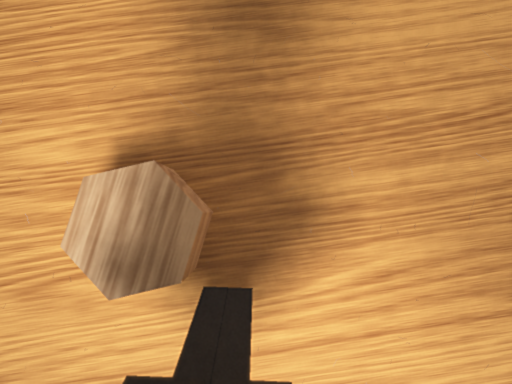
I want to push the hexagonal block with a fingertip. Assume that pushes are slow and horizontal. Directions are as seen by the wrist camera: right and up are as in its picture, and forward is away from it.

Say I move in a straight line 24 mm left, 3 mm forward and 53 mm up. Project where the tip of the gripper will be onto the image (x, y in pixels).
(177, 186)

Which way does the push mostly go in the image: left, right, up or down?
up

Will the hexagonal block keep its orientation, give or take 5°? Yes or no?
No

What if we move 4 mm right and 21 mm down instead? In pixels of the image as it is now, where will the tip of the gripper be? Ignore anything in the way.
(237, 350)

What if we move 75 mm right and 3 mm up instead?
(395, 298)

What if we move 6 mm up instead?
(228, 289)
